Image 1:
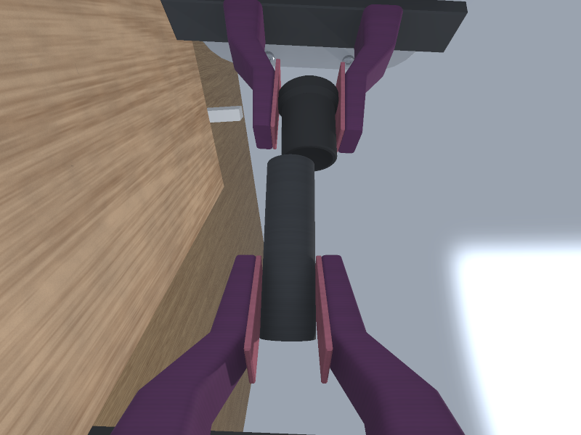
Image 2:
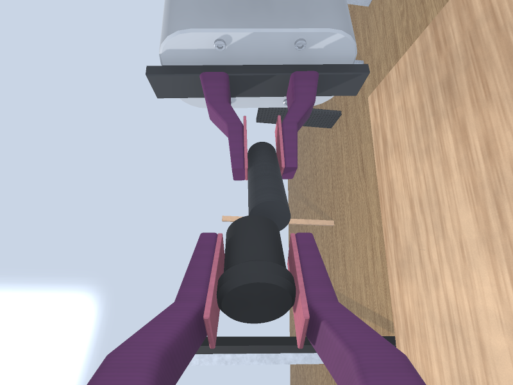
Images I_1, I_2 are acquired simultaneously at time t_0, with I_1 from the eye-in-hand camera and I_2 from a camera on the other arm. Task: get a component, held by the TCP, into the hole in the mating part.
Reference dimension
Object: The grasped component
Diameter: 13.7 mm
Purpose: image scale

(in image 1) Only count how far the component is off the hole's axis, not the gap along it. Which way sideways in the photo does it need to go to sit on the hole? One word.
right
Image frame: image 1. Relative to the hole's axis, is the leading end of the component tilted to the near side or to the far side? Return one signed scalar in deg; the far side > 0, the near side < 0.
-0.4
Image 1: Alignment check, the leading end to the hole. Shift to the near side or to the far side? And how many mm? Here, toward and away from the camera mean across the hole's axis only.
4 mm to the far side
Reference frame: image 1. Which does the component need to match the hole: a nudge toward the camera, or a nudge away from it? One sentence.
It needs a nudge away from the camera.
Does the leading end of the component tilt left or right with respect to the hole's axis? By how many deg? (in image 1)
0.8° right
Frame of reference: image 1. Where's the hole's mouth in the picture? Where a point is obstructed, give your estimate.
(309, 159)
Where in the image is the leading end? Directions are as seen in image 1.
(290, 165)
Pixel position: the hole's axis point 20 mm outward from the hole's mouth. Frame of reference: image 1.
(310, 222)
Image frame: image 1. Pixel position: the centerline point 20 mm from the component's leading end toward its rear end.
(289, 232)
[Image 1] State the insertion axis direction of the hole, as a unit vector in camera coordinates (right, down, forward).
[0.00, -0.95, 0.30]
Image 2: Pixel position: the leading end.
(269, 217)
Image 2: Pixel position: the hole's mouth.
(253, 235)
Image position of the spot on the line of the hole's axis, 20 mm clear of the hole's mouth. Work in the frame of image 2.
(250, 198)
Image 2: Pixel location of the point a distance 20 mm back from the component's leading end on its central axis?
(265, 185)
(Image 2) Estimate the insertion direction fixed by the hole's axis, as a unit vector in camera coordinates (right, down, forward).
[0.05, 0.56, -0.82]
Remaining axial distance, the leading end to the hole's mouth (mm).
4 mm
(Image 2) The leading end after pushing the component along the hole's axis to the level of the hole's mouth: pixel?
(270, 226)
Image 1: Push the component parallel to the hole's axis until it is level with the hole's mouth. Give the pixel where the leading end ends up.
(290, 154)
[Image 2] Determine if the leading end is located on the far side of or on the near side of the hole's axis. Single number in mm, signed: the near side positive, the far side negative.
3
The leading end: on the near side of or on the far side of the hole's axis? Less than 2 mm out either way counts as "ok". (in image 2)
near side
